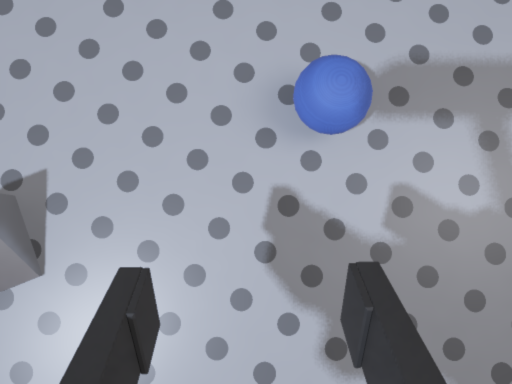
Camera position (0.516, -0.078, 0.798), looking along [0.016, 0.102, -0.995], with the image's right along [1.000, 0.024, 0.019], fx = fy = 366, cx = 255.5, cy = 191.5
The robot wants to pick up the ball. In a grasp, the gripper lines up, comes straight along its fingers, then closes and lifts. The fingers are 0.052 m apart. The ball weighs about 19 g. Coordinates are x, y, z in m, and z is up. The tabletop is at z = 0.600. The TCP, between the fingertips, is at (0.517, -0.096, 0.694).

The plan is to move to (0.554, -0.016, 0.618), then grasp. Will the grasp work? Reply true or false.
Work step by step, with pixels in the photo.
Open fingertips: (275, 110) and (378, 108)
Their height above the table: 0.018 m
Way in: clear.
The fingers overlap it by 0.017 m from their tips.
Width at the pads: 0.037 m
Once gripped, the pads press on it about 15° from head-on.
Weight: about 19 g
Center of mass: (332, 95)
The pads can hold that.
Answer: true

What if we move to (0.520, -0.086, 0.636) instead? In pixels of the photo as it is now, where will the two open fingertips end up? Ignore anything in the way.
(198, 250) and (317, 247)

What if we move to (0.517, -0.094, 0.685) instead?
(164, 284) and (335, 280)

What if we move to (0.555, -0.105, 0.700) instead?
(294, 343) and (493, 338)
